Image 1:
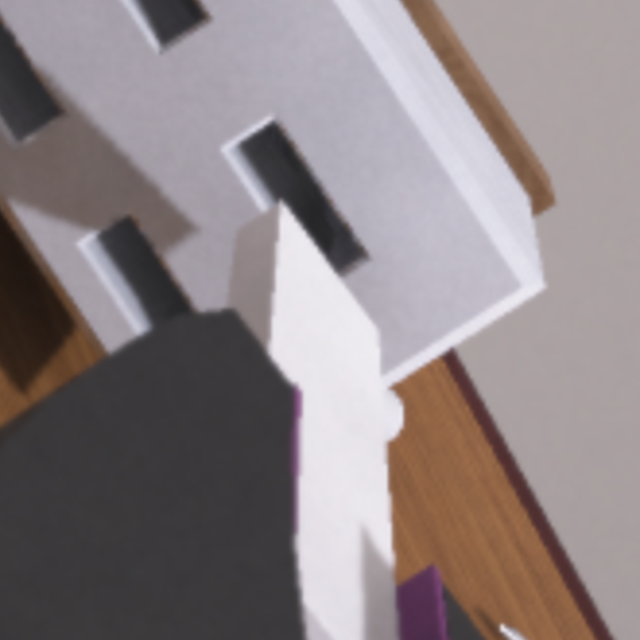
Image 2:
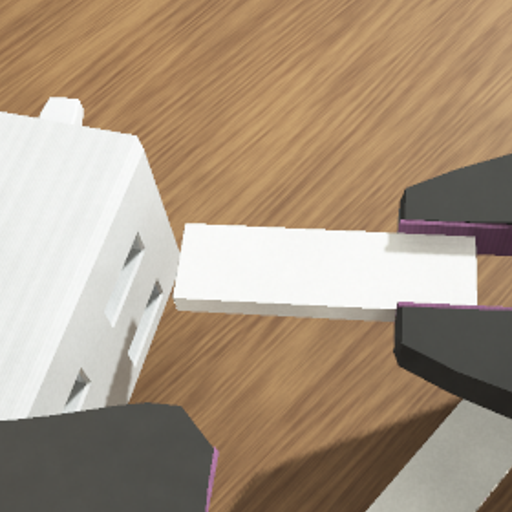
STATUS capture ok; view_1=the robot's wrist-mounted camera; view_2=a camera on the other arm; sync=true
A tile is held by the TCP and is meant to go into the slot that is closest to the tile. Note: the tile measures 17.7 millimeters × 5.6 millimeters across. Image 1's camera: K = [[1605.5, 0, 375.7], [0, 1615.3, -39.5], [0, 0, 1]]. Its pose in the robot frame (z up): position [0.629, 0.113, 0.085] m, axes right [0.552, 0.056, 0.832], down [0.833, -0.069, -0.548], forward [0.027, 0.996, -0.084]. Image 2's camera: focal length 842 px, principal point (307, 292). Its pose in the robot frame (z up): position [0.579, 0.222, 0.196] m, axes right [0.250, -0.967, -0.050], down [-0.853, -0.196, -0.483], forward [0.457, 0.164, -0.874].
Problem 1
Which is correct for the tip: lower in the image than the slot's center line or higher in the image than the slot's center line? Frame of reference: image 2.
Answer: Higher
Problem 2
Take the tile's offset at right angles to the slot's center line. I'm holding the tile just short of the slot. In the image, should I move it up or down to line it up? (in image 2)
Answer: down
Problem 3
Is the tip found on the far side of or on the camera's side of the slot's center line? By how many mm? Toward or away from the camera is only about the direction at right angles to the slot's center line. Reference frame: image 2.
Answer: Far side, 4.0 mm
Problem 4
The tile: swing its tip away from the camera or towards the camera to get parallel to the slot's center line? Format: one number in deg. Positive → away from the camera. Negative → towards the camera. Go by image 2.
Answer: 5.4
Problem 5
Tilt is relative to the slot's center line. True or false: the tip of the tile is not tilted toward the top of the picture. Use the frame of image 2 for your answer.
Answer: True
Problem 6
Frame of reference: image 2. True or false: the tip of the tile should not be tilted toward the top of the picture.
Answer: False
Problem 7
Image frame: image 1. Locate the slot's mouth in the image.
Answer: (296, 203)
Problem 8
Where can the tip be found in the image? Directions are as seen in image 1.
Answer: (308, 280)
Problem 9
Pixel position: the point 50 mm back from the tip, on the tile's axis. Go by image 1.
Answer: (299, 561)
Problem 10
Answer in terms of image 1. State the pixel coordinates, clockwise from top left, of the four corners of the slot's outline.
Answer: (228, 149), (273, 120), (363, 257), (318, 286)
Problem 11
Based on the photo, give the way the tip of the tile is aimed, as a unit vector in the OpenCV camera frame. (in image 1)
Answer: [-0.03, -0.22, 0.97]
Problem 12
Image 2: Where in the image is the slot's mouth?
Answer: (125, 279)
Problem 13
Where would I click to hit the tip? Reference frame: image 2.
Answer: (181, 266)
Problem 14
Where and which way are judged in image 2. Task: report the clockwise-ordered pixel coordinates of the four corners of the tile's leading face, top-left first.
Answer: (185, 223), (189, 237), (177, 310), (172, 297)
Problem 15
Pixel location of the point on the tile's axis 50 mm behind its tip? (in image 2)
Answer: (422, 278)
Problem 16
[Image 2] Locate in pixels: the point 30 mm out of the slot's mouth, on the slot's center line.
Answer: (265, 308)
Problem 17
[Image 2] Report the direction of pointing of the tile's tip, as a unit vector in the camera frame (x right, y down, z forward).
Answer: [-1.00, -0.05, 0.07]
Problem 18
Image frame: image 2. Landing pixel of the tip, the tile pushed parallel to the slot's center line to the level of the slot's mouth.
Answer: (137, 257)
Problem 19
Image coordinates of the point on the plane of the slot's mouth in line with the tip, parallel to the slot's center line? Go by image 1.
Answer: (316, 256)
